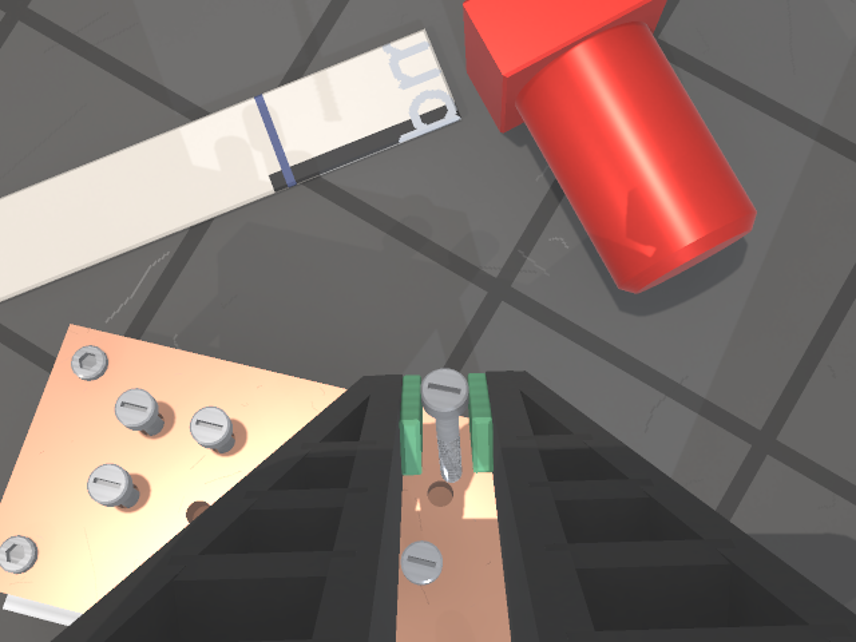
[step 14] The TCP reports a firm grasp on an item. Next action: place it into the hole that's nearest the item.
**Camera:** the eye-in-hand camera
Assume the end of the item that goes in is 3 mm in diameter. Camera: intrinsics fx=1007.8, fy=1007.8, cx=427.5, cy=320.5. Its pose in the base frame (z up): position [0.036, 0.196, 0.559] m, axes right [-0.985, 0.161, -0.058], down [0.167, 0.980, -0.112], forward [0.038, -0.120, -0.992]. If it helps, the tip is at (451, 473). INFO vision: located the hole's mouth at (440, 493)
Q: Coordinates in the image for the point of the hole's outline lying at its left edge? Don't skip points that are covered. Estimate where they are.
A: (427, 493)
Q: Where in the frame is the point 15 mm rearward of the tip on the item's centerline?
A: (447, 427)
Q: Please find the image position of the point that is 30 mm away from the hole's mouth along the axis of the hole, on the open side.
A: (443, 448)
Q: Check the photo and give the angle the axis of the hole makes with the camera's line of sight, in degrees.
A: 10
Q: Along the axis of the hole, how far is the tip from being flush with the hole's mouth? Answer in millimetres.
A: Hard to tell when looking along the axis: about 6 to 22 mm. A look from the side would settle it.
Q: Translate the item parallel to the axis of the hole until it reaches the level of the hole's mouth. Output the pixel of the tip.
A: (450, 486)
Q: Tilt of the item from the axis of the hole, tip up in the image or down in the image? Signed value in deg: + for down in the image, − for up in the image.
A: 11
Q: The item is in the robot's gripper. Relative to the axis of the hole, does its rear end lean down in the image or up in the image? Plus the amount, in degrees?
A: 11° up
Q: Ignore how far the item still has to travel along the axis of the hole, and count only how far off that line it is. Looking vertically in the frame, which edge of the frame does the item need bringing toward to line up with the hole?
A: The bottom edge
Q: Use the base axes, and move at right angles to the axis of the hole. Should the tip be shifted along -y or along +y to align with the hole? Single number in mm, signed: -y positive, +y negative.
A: -0.8
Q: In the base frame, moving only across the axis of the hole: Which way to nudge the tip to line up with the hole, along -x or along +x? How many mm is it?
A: 1.6 mm +x
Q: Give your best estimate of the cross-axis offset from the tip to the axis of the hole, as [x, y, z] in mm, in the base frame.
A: [1.6, 0.8, 0.3]
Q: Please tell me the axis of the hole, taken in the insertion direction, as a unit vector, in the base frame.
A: [0.09, 0.22, -0.97]
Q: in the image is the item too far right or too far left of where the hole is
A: too far right
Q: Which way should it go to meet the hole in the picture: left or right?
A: Left
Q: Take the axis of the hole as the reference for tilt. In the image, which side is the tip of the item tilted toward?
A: Right
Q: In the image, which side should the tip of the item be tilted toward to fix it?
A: Left
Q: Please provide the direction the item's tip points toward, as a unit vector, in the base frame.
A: [0.07, 0.41, -0.91]
